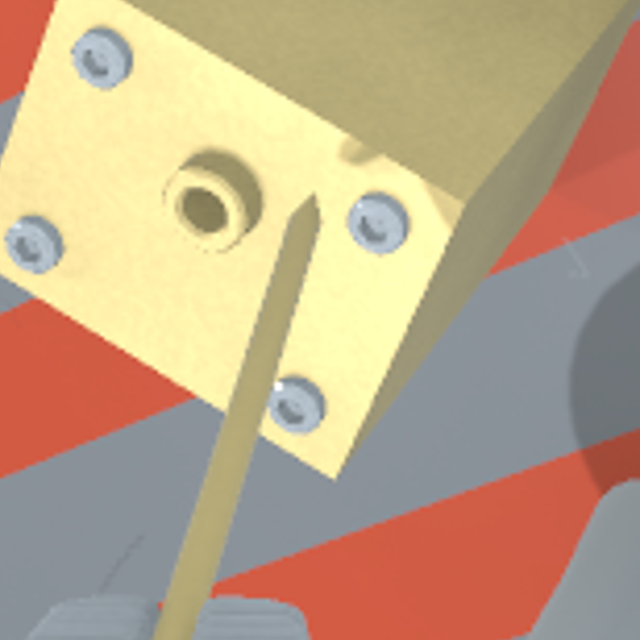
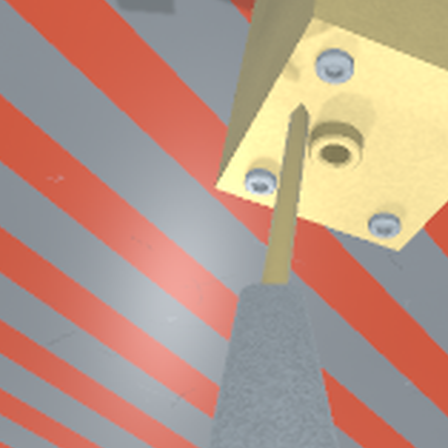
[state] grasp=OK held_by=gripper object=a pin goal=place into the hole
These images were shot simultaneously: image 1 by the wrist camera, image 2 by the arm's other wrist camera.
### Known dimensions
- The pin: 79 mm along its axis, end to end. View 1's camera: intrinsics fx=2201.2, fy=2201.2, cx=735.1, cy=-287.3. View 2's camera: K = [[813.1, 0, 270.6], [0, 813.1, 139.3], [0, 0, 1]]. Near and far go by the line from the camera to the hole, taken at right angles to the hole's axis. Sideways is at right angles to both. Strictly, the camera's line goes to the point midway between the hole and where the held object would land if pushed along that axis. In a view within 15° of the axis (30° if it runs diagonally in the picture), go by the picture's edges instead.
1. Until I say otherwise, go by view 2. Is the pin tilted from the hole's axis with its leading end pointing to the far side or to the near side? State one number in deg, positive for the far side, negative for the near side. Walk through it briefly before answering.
Leading end at (301, 104)
30 mm back along its center line: (280, 244)
If it were straight, that would be at (275, 307)
The difference has a component of 51.2 px to the near side
At about 5.6 px/mm, that's 51.2 / 5.6 = 9.1 mm
Its tail end leans asin(9.1 / 30) = 18° that way, so its leading end points to the far side
=> 18
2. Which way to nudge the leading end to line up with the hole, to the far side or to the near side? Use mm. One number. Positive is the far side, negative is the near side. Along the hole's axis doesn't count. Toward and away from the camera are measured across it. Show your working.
View 2: leading end at (301, 104), hole at (335, 156)
View 1: leading end at (313, 194), hole at (201, 213)
Let g be the gap along the axis, d the offset away from view 2's camera, and s the offset to the right in view 2
s ≈ -5.1 mm
In view 2 it looks -6.3 mm out along the axis: 0.74 g + 0.67 d + 0.02 s = -6.3
In view 1 it looks 5.1 mm across the axis (down is positive): -0.79 d + 0.61 s = 5.1
Solving: g = 1.0 mm, d = -10.4 mm
=> 10.4
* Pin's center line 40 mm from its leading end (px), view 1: (197, 563)
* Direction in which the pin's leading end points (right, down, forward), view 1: [-0.01, -0.35, 0.94]
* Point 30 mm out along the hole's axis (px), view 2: (318, 352)
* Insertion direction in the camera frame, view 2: [0.12, -0.73, 0.68]
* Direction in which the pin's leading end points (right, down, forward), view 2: [0.10, -0.49, 0.87]
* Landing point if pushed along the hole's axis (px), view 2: (302, 98)
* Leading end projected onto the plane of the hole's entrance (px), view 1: (320, 187)
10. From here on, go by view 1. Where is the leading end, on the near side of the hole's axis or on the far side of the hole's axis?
Near side
